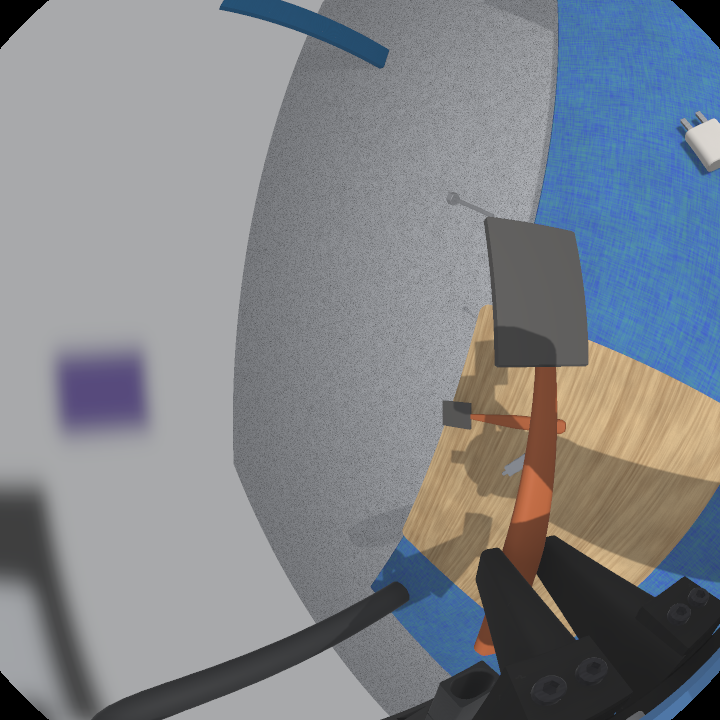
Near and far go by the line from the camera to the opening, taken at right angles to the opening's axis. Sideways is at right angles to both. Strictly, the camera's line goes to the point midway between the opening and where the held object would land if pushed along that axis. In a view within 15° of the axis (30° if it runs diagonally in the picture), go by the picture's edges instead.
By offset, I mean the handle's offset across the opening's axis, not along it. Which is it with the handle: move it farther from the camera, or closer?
Move it closer to the camera, 4 mm.
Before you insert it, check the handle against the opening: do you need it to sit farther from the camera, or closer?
Closer
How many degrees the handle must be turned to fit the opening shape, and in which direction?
23° counterclockwise
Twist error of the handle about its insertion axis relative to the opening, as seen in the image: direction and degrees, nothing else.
clockwise 23°
